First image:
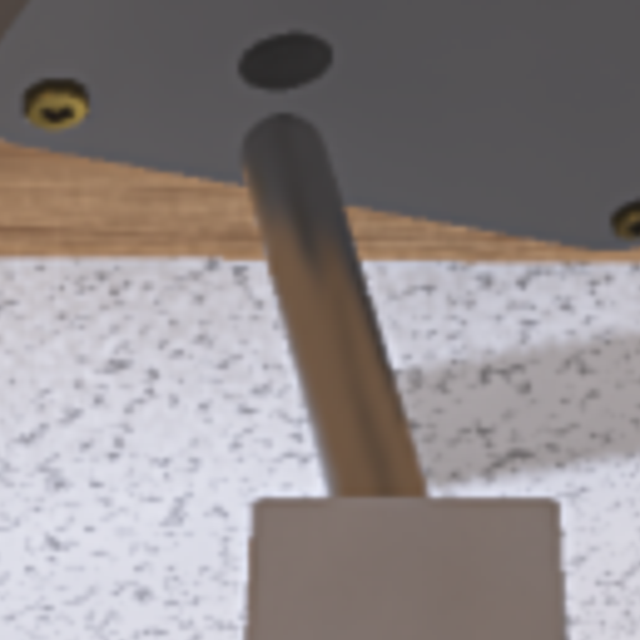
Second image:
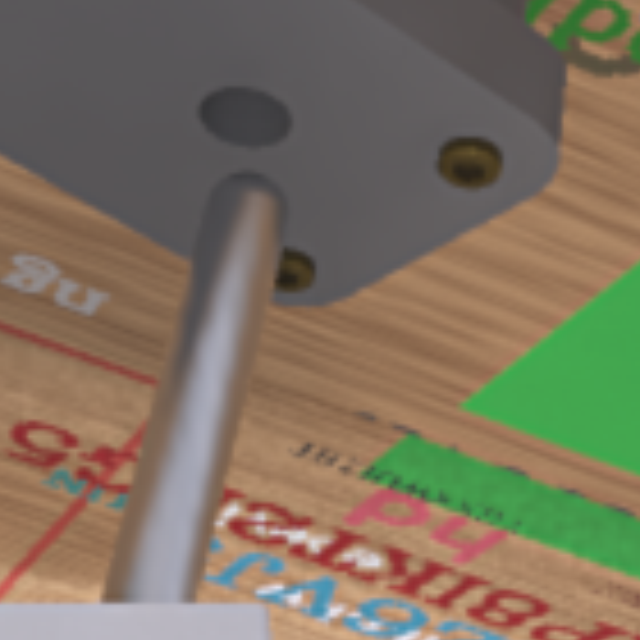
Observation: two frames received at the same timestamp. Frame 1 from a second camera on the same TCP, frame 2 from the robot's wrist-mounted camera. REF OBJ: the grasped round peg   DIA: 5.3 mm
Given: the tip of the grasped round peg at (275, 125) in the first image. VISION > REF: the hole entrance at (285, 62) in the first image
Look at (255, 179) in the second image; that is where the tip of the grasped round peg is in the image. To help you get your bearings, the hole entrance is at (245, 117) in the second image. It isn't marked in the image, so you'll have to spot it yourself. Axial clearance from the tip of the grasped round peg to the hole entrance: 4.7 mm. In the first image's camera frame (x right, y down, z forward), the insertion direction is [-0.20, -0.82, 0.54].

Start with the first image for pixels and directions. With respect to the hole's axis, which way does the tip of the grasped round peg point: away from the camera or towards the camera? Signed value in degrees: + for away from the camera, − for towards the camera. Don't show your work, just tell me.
6
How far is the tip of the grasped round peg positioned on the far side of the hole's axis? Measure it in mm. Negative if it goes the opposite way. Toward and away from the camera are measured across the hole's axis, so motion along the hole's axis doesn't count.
-0.1
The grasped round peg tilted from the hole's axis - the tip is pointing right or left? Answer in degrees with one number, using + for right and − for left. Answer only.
-3
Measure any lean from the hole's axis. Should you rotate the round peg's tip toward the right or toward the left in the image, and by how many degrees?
Toward the right, 3°
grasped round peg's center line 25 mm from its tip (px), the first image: (370, 467)
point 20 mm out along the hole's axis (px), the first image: (343, 338)
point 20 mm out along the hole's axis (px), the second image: (188, 384)
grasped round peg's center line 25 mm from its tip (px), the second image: (160, 552)
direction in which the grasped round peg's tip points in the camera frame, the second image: [0.25, -0.87, 0.43]
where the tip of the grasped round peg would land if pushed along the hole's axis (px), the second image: (267, 121)
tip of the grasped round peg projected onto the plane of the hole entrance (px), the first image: (263, 65)
